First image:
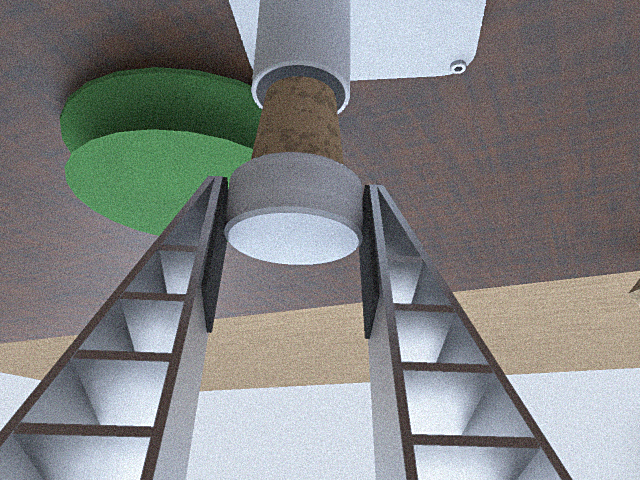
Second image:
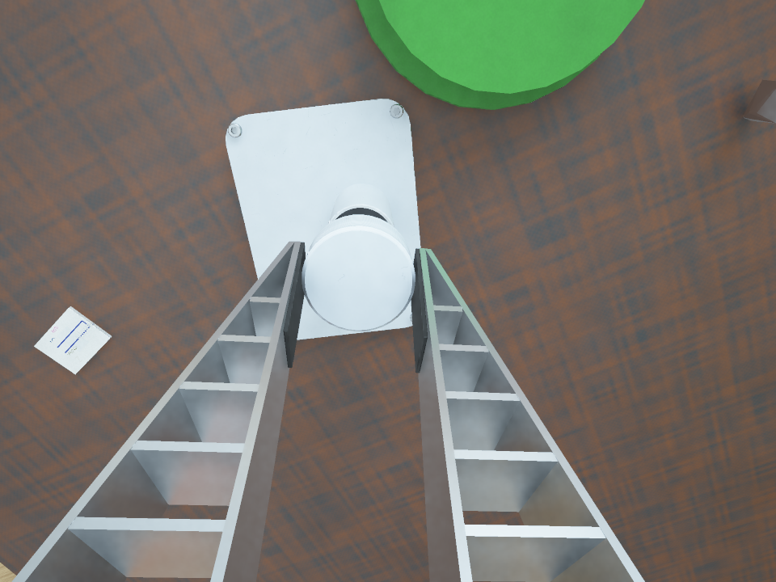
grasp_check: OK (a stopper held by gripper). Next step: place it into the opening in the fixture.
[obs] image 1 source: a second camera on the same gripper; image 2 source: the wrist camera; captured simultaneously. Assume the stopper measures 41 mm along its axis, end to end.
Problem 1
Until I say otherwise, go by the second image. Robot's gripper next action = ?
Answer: It's lined up and straight, so slide it straight in.
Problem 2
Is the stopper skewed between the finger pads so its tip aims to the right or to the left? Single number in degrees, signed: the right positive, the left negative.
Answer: 0
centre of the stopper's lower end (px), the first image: (300, 99)
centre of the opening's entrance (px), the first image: (300, 95)
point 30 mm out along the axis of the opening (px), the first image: (295, 194)
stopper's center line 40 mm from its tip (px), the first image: (293, 237)
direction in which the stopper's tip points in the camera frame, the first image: [0.02, -0.91, 0.40]
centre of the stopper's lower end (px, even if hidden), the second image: (360, 240)
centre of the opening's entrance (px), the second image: (360, 239)
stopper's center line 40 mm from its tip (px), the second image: (358, 281)
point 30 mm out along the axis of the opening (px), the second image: (359, 267)
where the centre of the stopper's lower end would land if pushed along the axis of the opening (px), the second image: (360, 239)
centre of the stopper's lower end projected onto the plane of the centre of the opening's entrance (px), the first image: (300, 95)
